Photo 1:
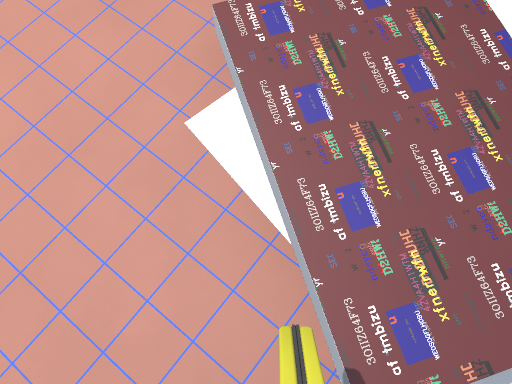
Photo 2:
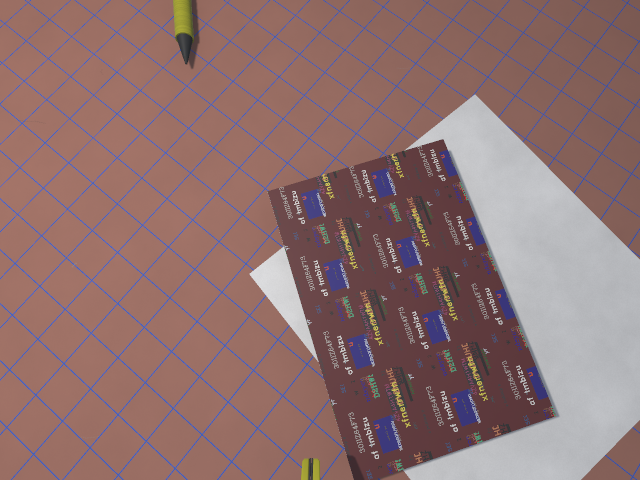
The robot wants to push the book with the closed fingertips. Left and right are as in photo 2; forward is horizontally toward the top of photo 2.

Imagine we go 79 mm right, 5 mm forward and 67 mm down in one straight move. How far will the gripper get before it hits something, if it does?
About 68 mm
